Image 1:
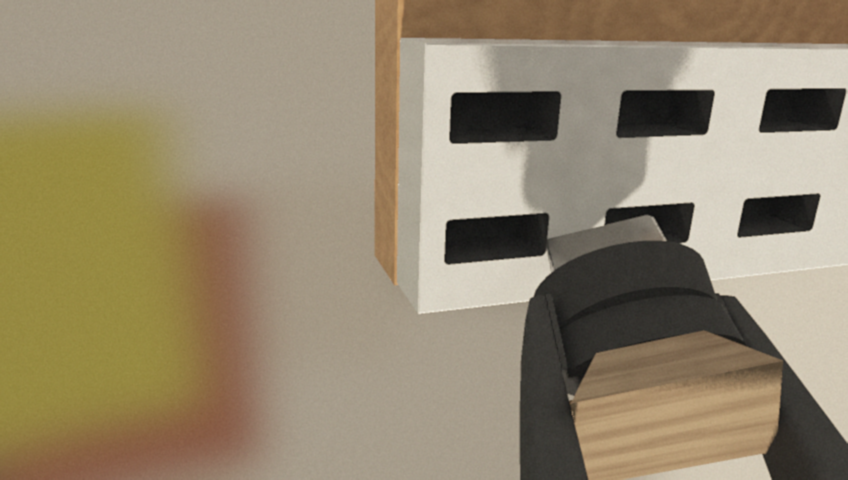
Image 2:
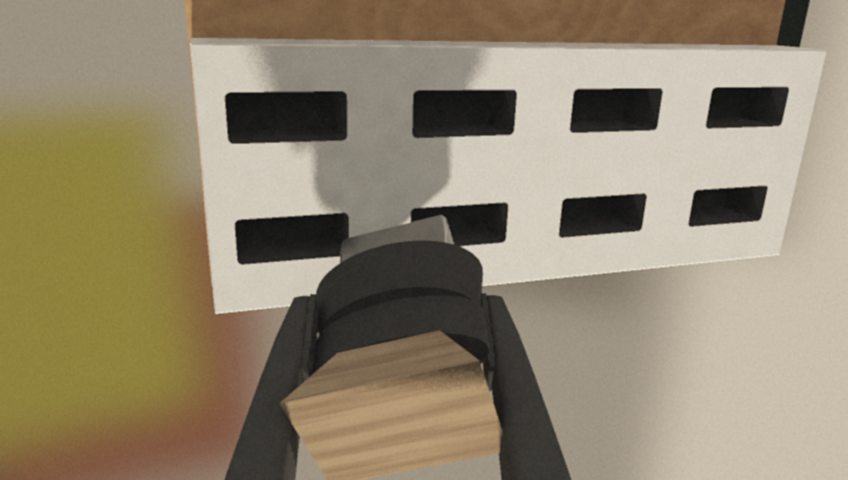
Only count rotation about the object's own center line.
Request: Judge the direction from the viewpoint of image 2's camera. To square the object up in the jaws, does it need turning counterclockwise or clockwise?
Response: clockwise
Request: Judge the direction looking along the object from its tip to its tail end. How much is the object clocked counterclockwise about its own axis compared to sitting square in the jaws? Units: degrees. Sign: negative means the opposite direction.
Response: -17
